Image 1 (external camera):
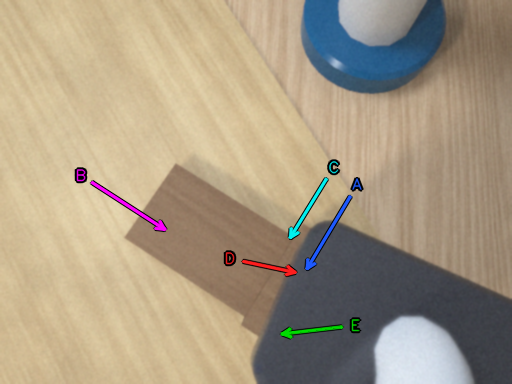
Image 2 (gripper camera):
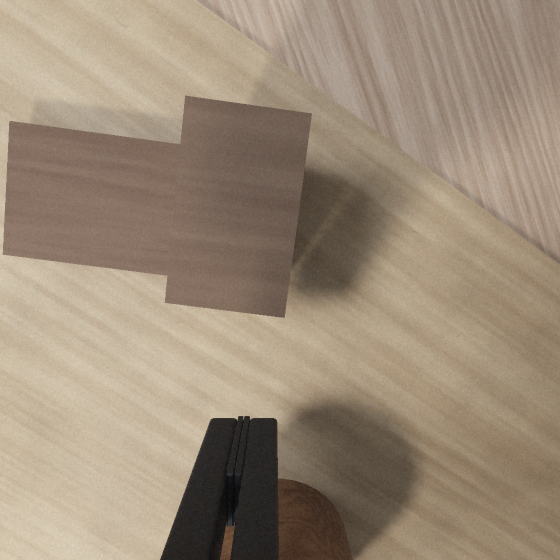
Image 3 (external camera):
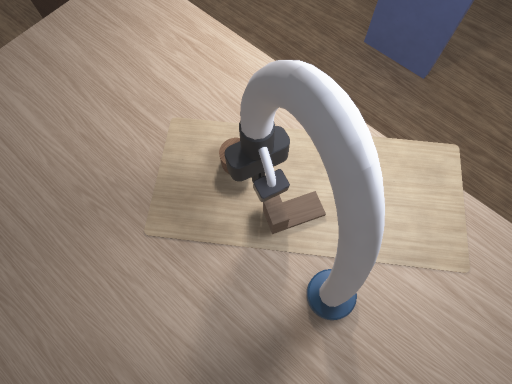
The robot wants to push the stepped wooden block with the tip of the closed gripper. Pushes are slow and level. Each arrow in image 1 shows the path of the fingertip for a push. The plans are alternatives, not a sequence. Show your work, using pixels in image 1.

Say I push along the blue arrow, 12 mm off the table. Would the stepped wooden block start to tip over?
Center of mass: (268, 274)
Path: (350, 196) to (307, 268)
The push is 12 mm up, and the edge of the base is 29 mm past the center of mass.
Tipping takes table friction over about 2.4, and most tables have less.
Answer: No.

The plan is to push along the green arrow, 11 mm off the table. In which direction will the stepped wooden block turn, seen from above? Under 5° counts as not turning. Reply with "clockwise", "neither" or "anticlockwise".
Center of mass: (268, 274)
Path: (341, 326) to (282, 333)
Looking along the push, its line passes 33 mm left of the center of mass.
Pushing on the left turns it clockwise.
Answer: clockwise
